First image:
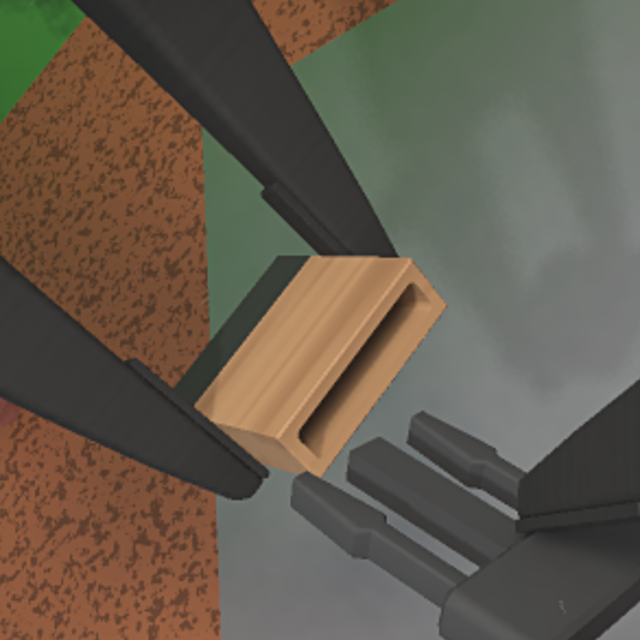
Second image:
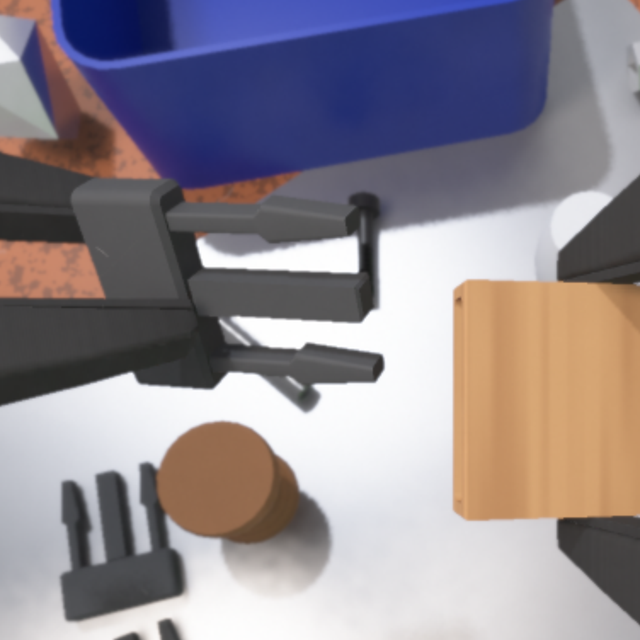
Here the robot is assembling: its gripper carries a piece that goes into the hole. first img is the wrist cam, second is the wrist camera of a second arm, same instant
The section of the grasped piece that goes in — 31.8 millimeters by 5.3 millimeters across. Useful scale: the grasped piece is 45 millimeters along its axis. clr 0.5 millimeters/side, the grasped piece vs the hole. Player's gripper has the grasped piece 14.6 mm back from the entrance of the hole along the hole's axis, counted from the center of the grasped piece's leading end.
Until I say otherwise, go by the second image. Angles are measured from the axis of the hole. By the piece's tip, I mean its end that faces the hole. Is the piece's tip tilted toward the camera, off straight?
Yes.
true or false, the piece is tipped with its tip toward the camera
true
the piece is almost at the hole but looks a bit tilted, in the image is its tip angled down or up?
its tip is angled down.
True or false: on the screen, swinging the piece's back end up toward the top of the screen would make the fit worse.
True
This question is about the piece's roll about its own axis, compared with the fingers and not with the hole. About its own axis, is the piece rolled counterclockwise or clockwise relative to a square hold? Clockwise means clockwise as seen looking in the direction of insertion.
counterclockwise
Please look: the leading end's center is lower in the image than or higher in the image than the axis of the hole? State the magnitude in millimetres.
higher, 16 mm
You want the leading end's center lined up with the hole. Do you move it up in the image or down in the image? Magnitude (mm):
down, 16 mm
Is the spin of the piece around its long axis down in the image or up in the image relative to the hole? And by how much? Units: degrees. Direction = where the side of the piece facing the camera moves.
down, 34°
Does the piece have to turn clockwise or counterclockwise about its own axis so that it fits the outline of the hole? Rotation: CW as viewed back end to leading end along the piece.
counterclockwise
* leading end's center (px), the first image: (360, 456)
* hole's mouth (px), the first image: (366, 369)
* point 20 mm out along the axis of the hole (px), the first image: (443, 380)
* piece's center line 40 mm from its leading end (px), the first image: (579, 595)
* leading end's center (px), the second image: (366, 298)
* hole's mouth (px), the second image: (458, 400)
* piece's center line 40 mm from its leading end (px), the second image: (142, 287)
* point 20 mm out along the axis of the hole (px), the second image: (331, 400)
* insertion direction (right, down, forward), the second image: [0.97, 0.00, 0.24]
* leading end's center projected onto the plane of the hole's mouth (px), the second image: (458, 301)
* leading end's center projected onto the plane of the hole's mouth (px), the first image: (307, 443)
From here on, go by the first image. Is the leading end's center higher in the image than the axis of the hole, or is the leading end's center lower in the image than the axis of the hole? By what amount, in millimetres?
lower, 13 mm
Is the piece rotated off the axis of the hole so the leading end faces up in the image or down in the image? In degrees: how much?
up, 17°
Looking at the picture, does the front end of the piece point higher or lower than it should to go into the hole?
higher
